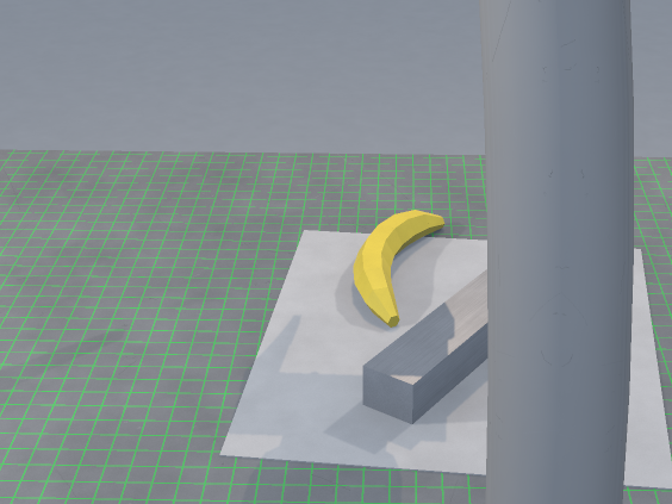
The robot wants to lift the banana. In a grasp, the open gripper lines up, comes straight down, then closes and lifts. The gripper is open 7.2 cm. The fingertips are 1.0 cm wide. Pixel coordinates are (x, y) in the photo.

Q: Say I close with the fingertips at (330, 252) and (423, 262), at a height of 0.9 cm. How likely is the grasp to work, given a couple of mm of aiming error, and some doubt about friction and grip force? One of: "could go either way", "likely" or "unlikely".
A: likely
